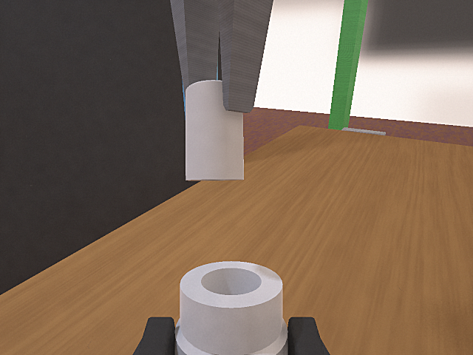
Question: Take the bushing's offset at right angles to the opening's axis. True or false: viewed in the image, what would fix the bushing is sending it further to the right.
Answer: True
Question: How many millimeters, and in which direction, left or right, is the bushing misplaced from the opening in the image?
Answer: 4.8 mm, left
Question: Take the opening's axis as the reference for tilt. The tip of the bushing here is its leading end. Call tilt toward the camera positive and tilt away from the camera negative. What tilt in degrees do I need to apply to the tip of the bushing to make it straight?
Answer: -5°
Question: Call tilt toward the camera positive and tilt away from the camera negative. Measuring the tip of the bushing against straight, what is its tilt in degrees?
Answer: +5°
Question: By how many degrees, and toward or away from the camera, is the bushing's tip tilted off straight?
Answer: 5 degrees, toward the camera.
